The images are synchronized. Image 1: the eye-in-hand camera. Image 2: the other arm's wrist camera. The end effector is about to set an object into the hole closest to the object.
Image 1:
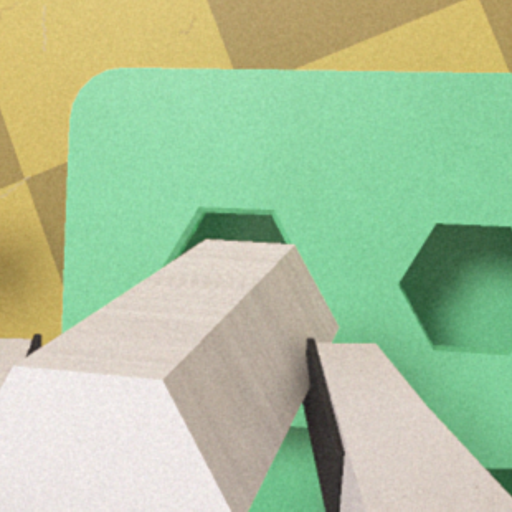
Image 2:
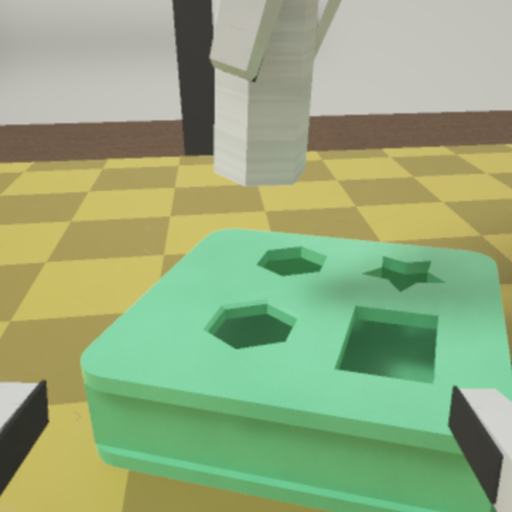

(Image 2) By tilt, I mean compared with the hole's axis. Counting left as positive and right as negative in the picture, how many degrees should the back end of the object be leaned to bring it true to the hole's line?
4°

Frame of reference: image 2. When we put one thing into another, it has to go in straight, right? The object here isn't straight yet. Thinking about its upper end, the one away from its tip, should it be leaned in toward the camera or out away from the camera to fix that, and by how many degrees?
Out away from the camera, 4 degrees.

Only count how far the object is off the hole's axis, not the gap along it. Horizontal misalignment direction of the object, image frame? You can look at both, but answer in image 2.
right

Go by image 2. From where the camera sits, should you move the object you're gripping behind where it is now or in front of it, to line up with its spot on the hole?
In front

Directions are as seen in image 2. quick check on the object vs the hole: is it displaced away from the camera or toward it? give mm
away from the camera, 9.6 mm
